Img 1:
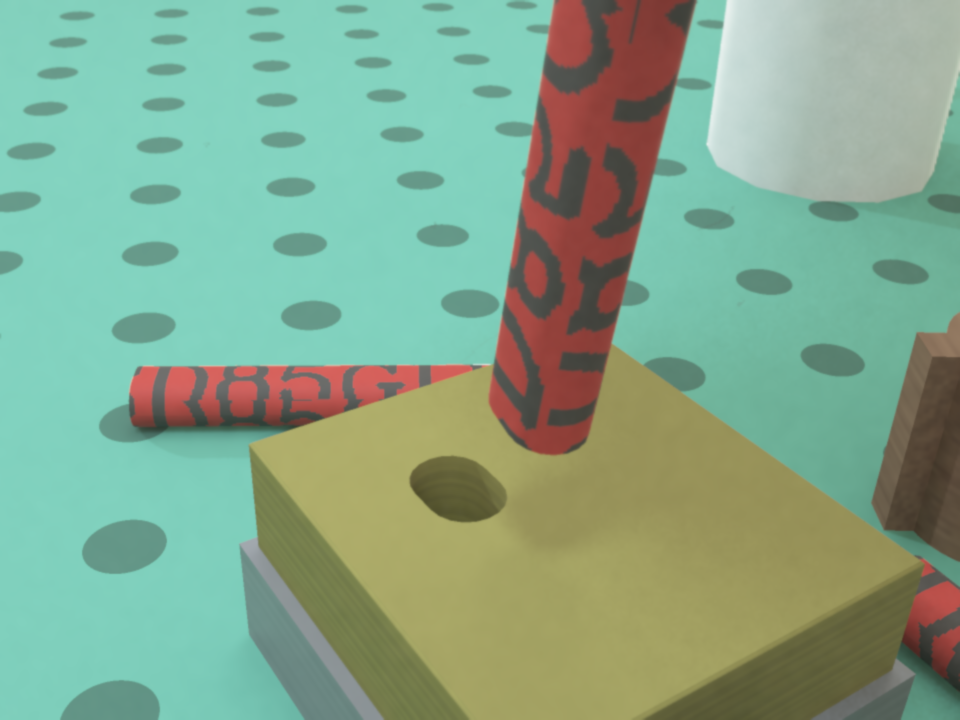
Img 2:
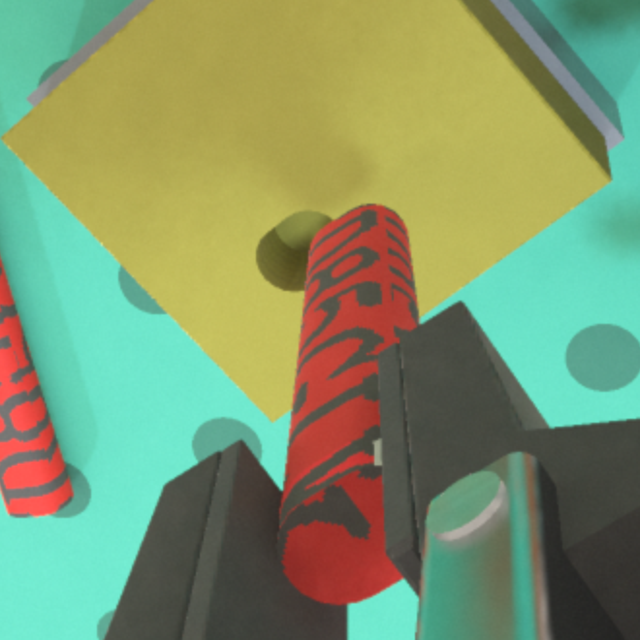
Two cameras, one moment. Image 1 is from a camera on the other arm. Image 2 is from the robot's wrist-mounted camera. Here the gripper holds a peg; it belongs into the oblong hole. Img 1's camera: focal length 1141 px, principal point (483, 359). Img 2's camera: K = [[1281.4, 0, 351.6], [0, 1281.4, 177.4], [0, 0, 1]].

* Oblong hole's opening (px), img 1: (457, 487)
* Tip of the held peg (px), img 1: (538, 413)
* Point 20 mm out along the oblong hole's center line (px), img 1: (461, 354)
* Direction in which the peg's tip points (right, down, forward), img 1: [-0.12, 0.76, 0.63]
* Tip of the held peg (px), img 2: (359, 247)
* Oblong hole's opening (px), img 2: (301, 251)
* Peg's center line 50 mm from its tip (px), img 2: (360, 424)
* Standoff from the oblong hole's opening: 20 mm
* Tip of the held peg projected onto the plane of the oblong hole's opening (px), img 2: (376, 189)
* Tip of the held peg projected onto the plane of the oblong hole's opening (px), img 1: (528, 553)
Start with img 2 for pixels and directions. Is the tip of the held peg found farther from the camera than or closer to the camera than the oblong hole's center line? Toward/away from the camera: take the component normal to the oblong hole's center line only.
Closer
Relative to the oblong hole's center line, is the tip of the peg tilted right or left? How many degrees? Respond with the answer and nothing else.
Left, 5 degrees
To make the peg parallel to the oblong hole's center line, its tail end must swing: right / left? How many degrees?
Left, 5 degrees
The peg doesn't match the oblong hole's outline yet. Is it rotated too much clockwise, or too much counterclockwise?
It's rotated too much clockwise.
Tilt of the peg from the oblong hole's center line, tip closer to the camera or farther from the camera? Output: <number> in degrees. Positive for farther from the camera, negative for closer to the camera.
8
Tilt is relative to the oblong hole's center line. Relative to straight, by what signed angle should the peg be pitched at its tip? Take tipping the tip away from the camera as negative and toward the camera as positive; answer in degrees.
+8°
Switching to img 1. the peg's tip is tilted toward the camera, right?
no
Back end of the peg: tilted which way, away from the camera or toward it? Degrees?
Toward the camera, 8°
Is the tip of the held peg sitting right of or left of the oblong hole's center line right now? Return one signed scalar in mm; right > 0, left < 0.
9
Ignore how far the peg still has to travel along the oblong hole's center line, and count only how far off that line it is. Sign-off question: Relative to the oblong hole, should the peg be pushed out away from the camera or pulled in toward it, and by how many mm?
Out away from the camera, 12 mm
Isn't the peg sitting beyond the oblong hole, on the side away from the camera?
No
